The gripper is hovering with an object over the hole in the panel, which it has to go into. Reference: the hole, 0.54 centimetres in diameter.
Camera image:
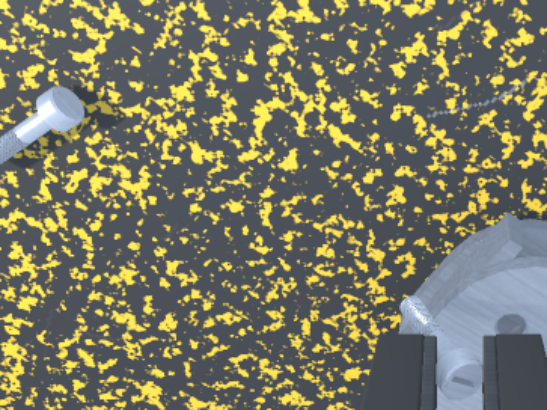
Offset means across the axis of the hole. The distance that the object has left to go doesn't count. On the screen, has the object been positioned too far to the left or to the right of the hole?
It has been positioned too far to the left.
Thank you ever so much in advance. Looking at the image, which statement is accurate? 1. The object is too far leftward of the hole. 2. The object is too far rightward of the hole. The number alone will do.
1
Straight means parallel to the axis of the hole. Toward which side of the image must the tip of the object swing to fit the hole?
Right
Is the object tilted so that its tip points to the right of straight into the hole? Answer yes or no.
no
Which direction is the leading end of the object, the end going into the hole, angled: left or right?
left
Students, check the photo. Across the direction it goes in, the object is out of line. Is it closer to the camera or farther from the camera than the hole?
Closer
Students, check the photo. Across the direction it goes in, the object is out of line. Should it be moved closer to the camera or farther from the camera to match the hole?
Farther
